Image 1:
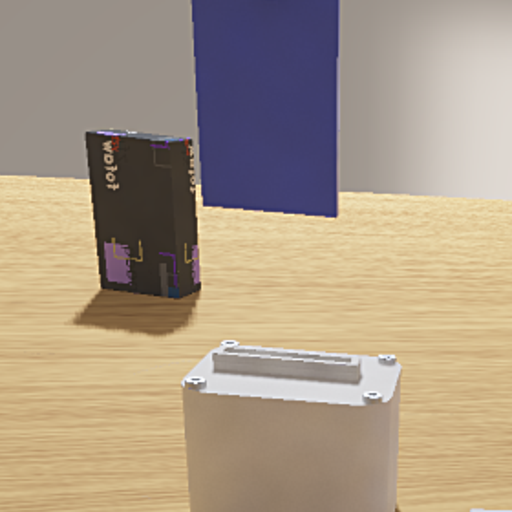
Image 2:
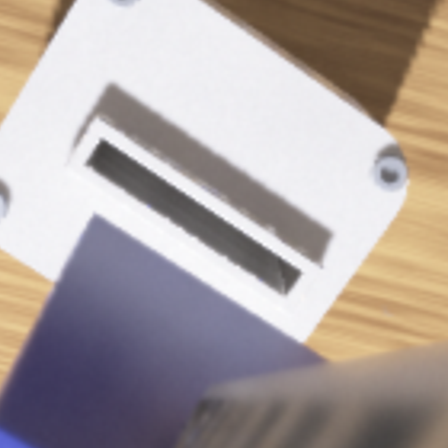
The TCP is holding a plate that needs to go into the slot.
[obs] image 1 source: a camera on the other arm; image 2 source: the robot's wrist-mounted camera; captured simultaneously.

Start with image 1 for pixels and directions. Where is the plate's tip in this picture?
[271, 211]
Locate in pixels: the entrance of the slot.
[288, 355]
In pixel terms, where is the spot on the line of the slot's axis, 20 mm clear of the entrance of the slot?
[287, 294]
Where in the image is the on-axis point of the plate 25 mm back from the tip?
[269, 124]
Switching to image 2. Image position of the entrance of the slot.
[195, 218]
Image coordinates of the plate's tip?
[211, 305]
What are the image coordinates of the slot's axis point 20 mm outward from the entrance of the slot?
[193, 242]
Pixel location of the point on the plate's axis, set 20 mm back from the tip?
[209, 348]
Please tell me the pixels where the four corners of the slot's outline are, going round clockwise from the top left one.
[101, 137], [303, 272], [285, 297], [84, 163]
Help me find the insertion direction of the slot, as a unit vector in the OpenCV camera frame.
[0.01, -0.33, 0.94]
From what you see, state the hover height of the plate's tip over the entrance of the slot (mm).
45.0
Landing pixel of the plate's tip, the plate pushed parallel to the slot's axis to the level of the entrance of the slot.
[213, 240]
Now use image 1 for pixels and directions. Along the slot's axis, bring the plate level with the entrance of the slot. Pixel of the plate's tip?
[274, 352]
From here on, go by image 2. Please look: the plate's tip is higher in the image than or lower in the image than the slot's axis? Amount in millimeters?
3.7 mm lower
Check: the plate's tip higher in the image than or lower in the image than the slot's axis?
lower
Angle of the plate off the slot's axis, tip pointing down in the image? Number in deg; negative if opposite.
-0.9
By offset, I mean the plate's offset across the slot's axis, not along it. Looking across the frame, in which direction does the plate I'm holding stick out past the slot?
To the right.
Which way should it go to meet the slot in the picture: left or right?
Left
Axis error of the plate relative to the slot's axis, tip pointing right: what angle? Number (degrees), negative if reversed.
0.4
